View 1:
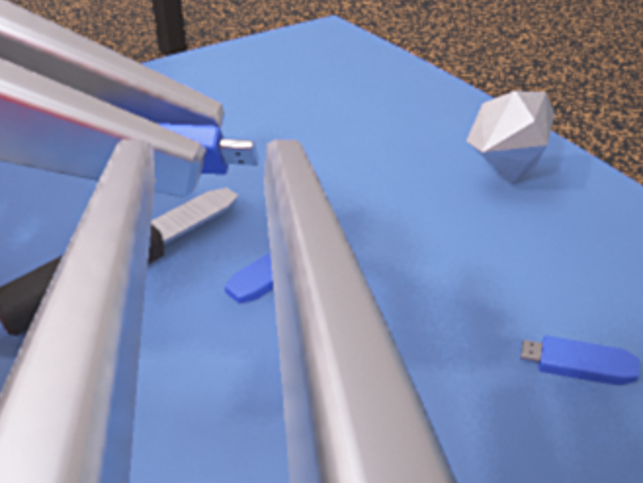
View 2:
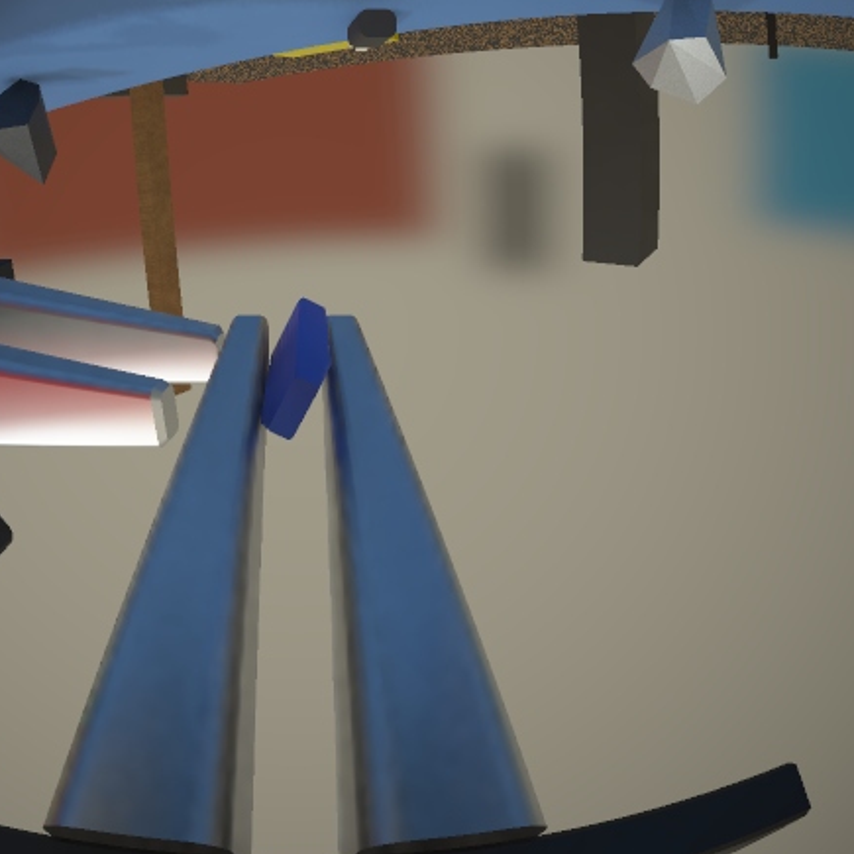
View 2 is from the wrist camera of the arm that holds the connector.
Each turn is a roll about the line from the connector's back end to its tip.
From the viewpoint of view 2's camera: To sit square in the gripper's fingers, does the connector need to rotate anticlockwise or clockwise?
anticlockwise

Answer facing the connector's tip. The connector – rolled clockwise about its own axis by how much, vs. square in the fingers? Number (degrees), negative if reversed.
-26

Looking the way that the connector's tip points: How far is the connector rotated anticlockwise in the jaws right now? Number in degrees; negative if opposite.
-26

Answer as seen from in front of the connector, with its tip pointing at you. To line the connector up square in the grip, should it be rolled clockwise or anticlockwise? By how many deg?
26 degrees clockwise
